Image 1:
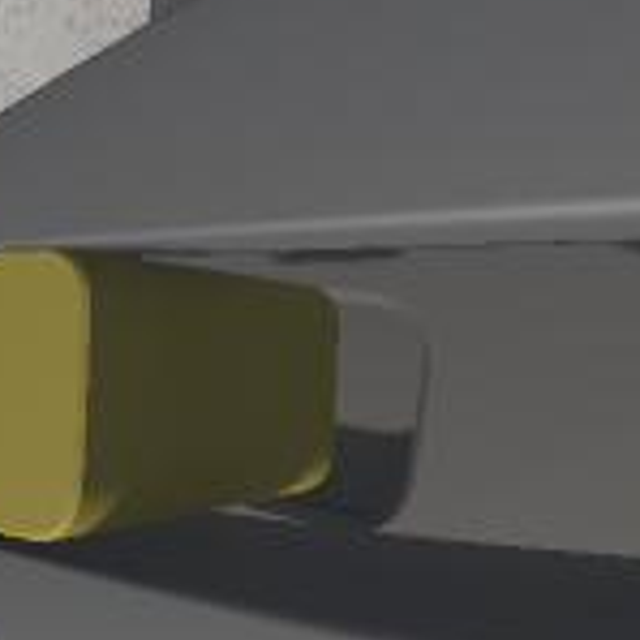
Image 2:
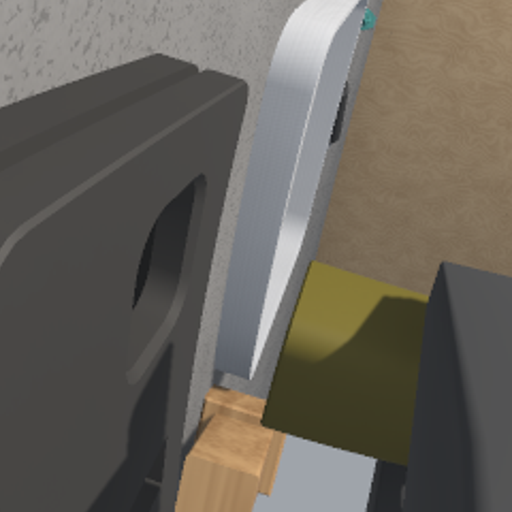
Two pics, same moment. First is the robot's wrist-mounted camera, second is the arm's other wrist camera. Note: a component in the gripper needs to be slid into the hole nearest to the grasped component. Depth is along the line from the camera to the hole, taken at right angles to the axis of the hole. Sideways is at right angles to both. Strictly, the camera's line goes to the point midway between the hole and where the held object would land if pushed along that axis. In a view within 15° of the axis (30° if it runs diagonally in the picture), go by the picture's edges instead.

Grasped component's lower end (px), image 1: (248, 384)
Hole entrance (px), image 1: (314, 406)
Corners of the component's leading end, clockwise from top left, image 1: (171, 285), (341, 283), (331, 494), (162, 473)
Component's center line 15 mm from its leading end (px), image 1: (145, 386)
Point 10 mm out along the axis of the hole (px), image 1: (266, 413)
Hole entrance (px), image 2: (167, 277)
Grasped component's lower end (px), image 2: (284, 341)
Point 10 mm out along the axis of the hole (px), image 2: (246, 303)
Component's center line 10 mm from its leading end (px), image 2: (365, 366)
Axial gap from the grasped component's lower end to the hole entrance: 15.5 mm
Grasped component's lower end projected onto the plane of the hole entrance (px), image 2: (161, 301)
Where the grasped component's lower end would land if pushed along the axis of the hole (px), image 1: (326, 377)
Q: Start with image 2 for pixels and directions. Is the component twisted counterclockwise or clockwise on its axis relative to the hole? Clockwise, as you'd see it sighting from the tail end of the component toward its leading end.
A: Counterclockwise
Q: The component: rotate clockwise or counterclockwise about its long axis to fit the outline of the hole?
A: Clockwise
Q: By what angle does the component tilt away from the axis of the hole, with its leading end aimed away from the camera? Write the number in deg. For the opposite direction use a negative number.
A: -1.6
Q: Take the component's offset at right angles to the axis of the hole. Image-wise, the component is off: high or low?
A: Low
